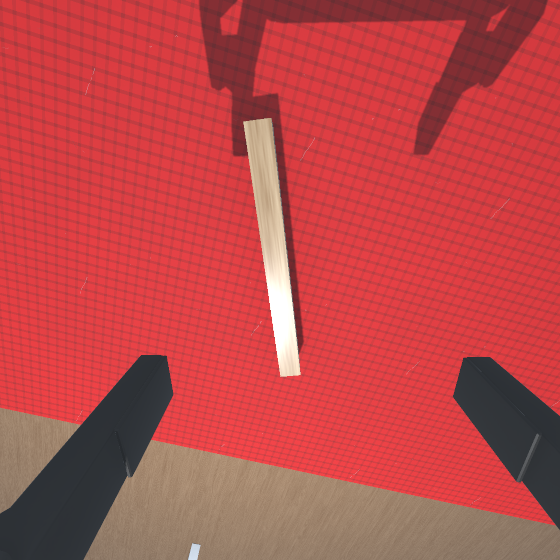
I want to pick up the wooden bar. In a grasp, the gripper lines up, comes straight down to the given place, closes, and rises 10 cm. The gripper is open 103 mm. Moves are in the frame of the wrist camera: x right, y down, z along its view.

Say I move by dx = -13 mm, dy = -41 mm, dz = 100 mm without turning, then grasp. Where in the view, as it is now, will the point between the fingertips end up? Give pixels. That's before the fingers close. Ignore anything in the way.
[278, 271]

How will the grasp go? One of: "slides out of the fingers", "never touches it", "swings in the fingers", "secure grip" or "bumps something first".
never touches it
